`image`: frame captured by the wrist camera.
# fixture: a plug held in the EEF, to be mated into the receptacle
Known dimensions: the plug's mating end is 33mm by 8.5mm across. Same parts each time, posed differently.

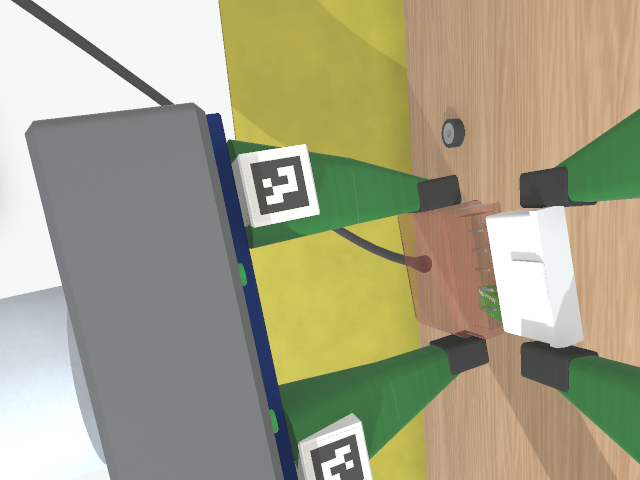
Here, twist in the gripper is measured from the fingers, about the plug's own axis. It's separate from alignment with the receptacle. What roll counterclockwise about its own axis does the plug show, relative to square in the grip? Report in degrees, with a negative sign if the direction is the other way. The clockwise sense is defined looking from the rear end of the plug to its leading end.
11

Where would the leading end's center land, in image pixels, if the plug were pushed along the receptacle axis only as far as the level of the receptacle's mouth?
(492, 270)

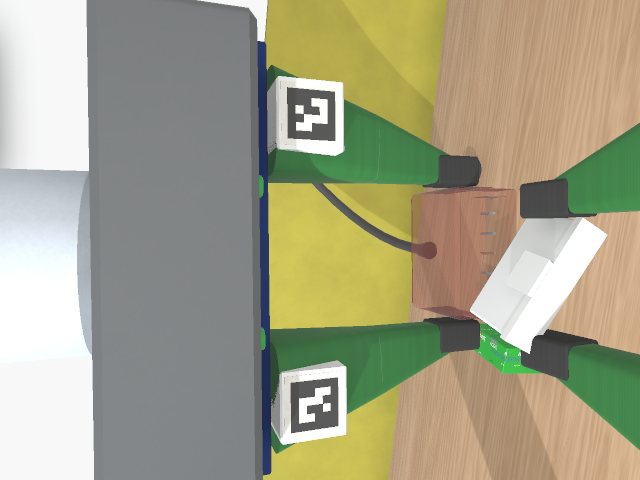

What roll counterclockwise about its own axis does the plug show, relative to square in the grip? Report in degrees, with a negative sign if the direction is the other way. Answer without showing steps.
-28

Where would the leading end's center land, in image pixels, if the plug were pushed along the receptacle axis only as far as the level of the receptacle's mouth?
(495, 265)

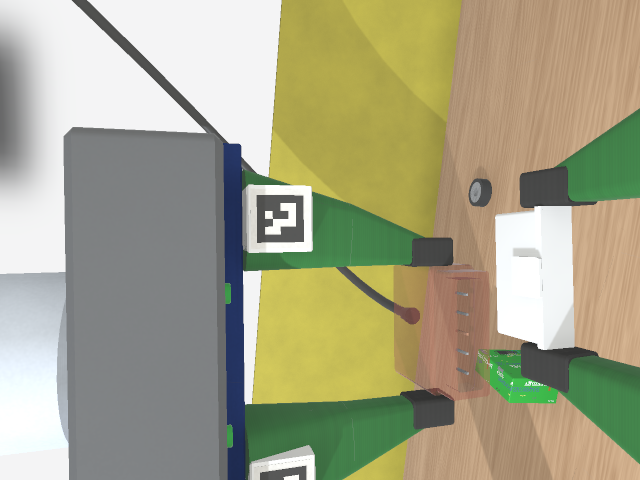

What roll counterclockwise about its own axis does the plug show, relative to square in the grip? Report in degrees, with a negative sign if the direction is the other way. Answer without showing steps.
0

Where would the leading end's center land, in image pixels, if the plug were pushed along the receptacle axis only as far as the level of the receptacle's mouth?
(483, 270)

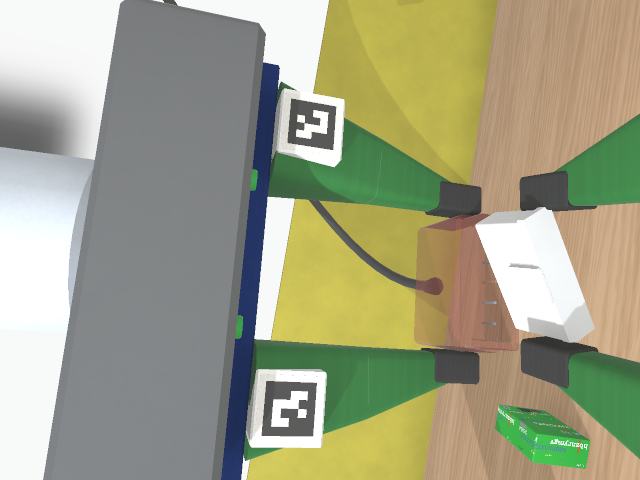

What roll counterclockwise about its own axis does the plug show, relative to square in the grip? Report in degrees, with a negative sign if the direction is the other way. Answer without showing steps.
26

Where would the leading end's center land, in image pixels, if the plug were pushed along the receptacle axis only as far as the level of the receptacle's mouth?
(499, 271)

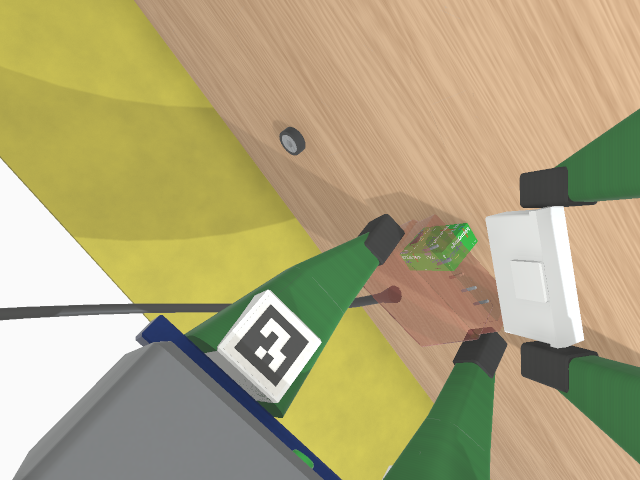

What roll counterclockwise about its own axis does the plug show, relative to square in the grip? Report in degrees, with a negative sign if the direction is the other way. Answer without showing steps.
11

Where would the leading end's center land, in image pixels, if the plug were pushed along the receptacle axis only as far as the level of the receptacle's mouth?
(474, 280)
